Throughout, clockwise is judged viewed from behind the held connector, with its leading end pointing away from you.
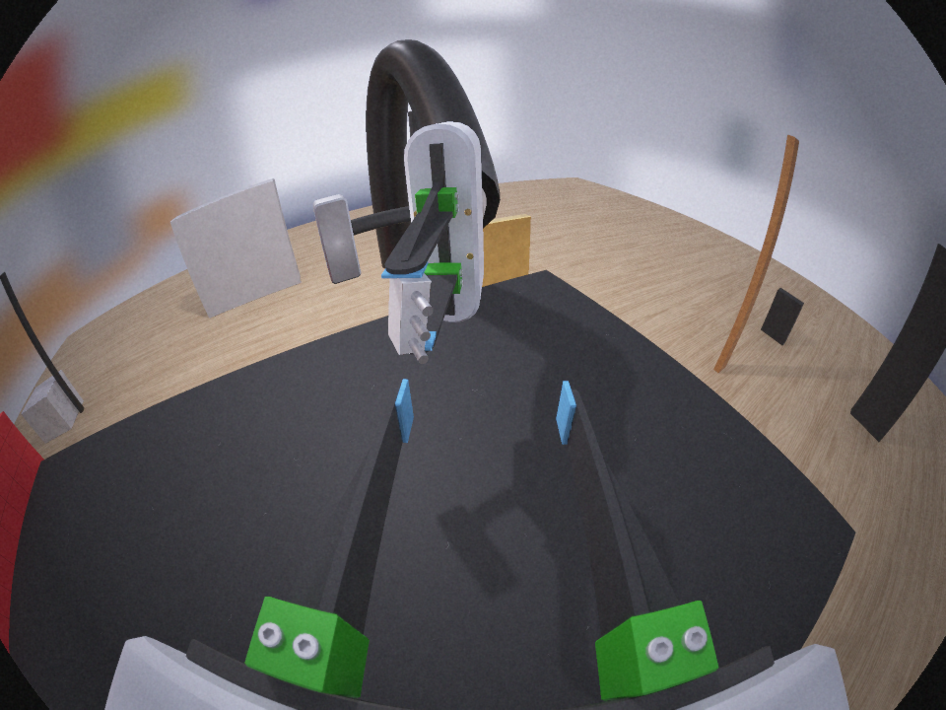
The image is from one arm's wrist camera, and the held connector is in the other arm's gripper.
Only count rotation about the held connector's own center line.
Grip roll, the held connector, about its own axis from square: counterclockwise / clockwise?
Counterclockwise
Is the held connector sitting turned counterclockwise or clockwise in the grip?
Counterclockwise
